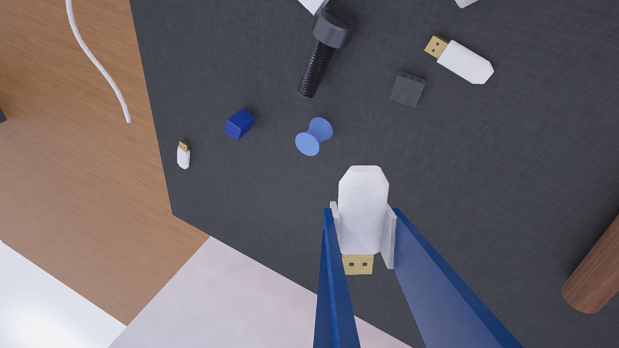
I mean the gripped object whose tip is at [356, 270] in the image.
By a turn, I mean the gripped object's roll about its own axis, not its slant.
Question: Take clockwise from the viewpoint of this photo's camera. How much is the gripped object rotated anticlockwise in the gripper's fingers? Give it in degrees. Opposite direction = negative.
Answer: 1

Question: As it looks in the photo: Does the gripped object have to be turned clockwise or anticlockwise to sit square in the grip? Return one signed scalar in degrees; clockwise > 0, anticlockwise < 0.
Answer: 1

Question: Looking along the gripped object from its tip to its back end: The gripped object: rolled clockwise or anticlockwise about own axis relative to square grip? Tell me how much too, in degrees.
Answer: Clockwise, 1°

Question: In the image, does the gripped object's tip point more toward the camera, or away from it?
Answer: Away
